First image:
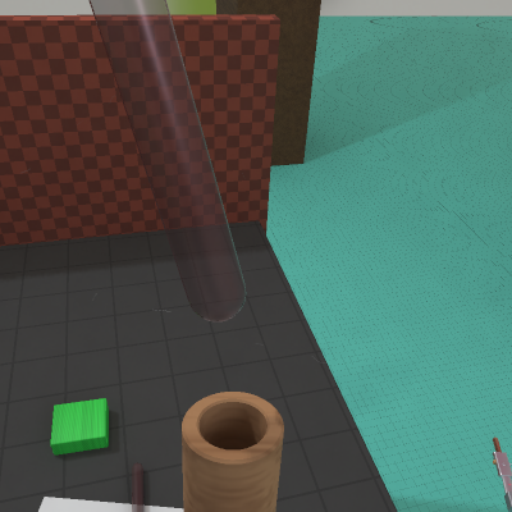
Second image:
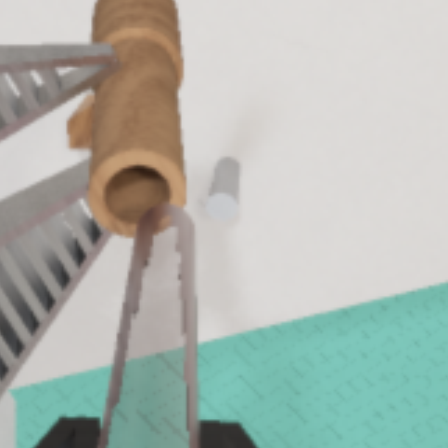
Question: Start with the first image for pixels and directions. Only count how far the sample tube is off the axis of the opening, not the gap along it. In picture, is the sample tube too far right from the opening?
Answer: No
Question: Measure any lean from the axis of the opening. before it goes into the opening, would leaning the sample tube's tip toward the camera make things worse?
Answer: yes
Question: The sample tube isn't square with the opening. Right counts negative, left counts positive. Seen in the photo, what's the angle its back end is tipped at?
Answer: 17°
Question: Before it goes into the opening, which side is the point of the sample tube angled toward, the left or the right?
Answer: It's angled toward the right.
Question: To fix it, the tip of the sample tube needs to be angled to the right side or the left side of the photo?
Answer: It needs to be angled to the left side.
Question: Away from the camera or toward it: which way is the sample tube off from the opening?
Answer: away
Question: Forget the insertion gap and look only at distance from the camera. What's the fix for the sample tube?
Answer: Move it toward the camera.
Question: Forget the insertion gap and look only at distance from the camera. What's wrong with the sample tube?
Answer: Too far from the camera.
